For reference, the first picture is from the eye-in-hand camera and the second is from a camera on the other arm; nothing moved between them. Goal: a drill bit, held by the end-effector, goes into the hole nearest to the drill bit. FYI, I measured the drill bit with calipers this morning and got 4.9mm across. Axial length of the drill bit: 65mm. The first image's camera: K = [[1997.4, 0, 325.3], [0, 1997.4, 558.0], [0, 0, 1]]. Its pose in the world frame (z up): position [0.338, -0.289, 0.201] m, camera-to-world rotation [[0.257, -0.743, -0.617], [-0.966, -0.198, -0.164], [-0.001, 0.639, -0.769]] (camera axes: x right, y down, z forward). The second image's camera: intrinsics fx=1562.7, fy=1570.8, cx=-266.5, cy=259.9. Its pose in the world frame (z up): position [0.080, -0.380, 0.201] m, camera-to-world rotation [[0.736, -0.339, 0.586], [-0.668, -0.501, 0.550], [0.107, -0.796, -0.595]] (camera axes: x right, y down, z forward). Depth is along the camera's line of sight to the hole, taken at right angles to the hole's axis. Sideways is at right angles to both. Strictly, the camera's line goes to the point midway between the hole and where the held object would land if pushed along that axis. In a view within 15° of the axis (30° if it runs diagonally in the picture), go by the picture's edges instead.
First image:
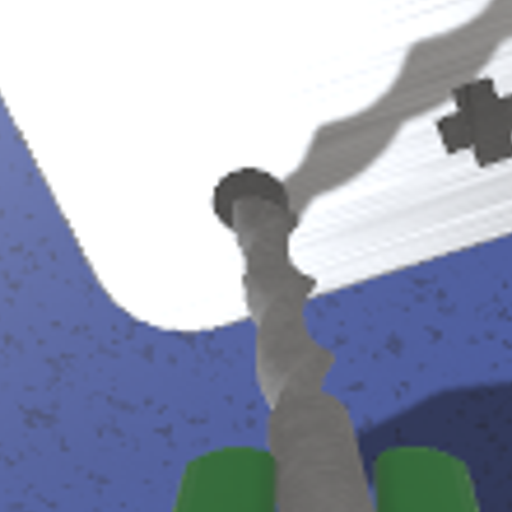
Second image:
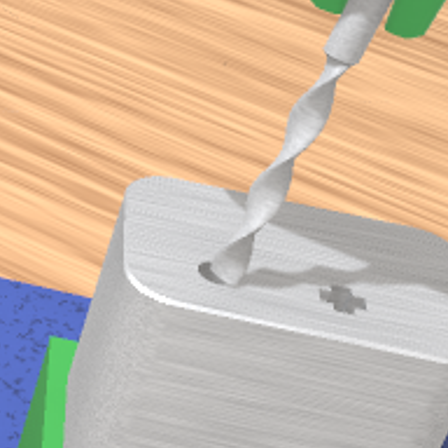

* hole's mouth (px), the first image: [250, 202]
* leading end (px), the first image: [264, 215]
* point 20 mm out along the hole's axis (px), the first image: [241, 354]
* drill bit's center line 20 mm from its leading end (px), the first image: [286, 320]
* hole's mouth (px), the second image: [217, 273]
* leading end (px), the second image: [223, 276]
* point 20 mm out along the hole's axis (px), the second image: [259, 158]
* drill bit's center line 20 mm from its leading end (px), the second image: [286, 158]
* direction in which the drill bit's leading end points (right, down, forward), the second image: [-0.28, 0.82, 0.50]
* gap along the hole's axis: 0 mm
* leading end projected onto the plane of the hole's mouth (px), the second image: [222, 278]
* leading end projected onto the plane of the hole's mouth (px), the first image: [265, 212]

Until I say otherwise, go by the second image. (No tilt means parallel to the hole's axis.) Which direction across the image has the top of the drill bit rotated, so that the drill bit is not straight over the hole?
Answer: Right

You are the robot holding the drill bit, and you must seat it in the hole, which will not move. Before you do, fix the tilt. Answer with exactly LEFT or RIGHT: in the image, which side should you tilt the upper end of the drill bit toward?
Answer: LEFT

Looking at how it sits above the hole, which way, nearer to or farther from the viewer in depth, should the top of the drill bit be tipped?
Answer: Toward the viewer

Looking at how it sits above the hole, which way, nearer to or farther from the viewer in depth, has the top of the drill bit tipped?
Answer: Away from the viewer

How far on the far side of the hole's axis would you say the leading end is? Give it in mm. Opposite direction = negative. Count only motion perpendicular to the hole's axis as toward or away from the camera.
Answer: -1

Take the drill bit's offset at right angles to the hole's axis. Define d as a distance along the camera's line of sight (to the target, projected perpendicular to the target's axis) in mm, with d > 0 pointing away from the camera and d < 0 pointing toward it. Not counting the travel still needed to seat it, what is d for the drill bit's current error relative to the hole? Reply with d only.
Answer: -1

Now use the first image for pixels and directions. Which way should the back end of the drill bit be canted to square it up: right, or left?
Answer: It should be canted left.

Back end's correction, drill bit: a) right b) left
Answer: b
